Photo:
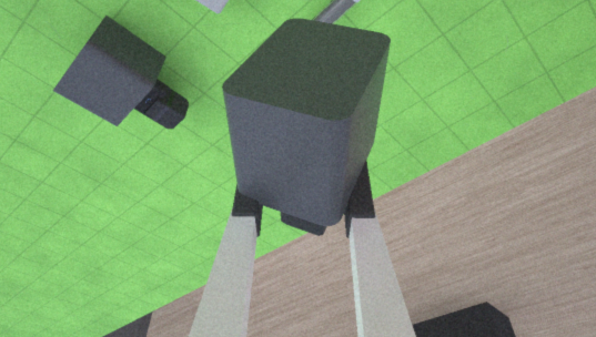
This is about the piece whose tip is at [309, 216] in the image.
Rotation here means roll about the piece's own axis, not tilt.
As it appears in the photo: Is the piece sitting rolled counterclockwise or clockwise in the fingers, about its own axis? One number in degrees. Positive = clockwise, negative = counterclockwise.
22.1

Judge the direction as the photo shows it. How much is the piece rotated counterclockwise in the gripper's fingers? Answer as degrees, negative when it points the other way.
-22.1
